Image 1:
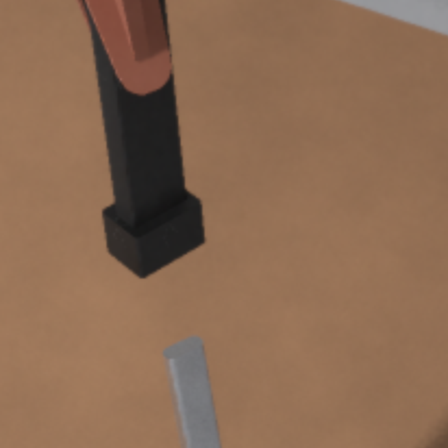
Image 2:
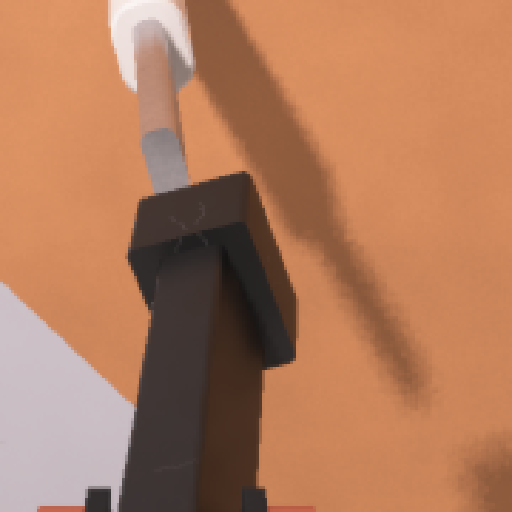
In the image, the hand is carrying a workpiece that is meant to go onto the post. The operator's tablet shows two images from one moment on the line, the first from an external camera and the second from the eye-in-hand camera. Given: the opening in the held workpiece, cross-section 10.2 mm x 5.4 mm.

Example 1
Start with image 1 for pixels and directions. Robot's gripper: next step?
Swing the workpiece's tail end 3° left and 7° away from the camera, pivoting on its leading end. Roll it 6° clockwise, as seen from its tail end. Move the workpiece 1.7 mm right and 4.5 mm towards the camera. Then guide it straight on.
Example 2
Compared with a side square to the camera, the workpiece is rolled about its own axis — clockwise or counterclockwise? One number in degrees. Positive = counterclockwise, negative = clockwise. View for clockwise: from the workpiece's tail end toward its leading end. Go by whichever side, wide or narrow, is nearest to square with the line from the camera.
+33
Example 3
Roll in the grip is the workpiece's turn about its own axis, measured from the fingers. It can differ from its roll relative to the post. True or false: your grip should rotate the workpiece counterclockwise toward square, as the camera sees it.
False
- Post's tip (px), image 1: [182, 347]
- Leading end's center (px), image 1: [156, 247]
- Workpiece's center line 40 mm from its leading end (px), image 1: [138, 96]
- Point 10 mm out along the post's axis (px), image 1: [176, 310]
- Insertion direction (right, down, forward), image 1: [0.16, 0.87, 0.46]
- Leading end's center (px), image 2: [218, 252]
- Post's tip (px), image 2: [165, 163]
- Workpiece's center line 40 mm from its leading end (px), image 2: [194, 478]
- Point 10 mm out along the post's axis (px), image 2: [169, 200]
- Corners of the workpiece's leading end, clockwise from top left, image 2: [135, 199], [249, 167], [299, 303], [189, 332]
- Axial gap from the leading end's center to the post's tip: 24.2 mm
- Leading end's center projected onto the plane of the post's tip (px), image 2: [203, 157]
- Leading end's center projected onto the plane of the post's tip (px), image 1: [173, 336]
